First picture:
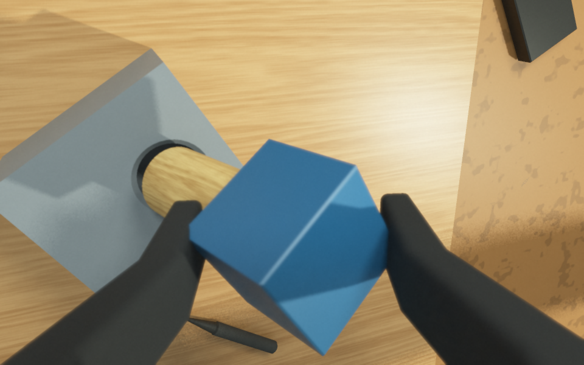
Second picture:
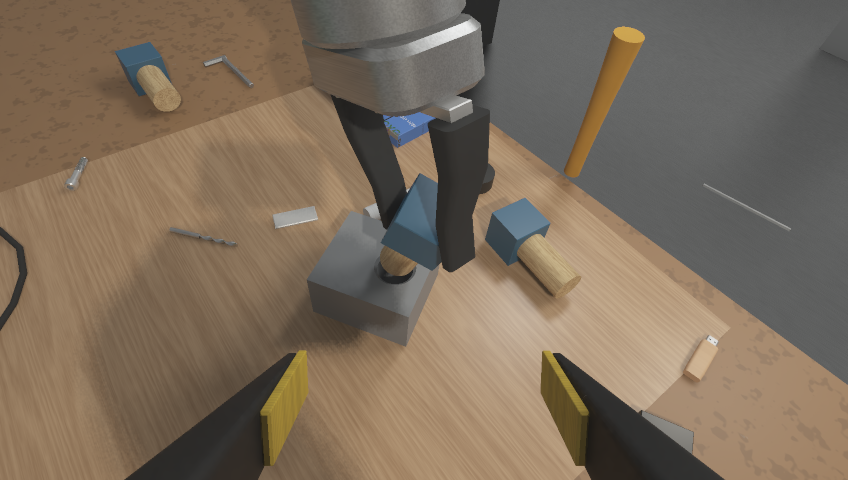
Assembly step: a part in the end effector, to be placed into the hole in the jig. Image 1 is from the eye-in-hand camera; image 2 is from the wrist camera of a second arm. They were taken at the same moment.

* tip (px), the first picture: (175, 181)
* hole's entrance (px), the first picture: (172, 177)
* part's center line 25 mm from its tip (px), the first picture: (216, 202)
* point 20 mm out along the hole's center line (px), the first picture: (181, 199)
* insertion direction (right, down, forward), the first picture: [-0.36, -0.35, 0.87]
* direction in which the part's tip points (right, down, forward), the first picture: [-0.67, -0.25, 0.70]
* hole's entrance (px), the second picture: (395, 267)
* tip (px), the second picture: (397, 258)
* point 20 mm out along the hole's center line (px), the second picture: (396, 249)
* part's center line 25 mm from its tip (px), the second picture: (408, 245)
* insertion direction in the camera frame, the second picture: [-0.07, 0.62, 0.78]
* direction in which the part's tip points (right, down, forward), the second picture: [-0.31, 0.35, 0.88]
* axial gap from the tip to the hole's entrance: 0.009 m
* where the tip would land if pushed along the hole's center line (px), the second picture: (397, 266)
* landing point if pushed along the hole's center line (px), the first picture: (172, 173)
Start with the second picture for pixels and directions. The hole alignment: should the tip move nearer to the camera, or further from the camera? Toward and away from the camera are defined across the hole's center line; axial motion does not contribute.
nearer
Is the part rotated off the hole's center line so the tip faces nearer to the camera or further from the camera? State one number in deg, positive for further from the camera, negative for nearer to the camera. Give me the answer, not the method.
16
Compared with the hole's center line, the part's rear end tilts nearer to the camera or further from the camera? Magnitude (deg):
nearer, 16°
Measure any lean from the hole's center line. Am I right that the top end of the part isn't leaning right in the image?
No
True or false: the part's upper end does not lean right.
false
